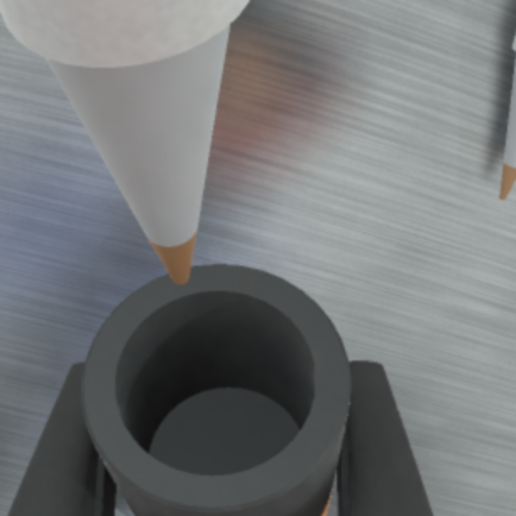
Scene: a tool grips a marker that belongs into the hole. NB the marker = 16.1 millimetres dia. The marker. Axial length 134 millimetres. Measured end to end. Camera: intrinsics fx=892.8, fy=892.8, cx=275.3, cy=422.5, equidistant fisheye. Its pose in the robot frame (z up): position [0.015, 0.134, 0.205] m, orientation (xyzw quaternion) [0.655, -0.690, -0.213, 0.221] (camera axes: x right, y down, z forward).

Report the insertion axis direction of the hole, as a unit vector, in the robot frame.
[-0.84, 0.02, -0.55]
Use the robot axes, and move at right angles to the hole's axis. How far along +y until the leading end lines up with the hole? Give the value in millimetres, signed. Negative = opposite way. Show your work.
Move right ≈ 1.6 mm, along [0.06, -0.99, -0.13]
Move farther from the camera ≈ -9.1 mm, along [0.55, 0.14, -0.83]
y: 1.6 × -0.99 + -9.1 × 0.14 = -2.9 mm
Answer: -2.9
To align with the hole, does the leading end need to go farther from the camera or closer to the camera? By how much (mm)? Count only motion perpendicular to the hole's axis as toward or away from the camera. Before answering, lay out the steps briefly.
Leading end at [180, 277], hole at [214, 379]
Gap along the axis ≈ 4.6 mm
Pushed straight in, it lands at [185, 300]
Its miss has a component of 82.6 px farther from the camera
Scale that way ≈ 9.03 px/mm
Offset = 82.6 / 9.03 = 9.1 mm
Answer: 9.1 mm closer
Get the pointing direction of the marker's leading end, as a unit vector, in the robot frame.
[-0.84, 0.02, -0.55]
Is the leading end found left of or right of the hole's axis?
Left
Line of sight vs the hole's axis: 24 degrees
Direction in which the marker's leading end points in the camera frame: [0.00, 0.36, 0.93]
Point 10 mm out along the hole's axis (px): [207, 332]
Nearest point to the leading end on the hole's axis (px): [211, 358]
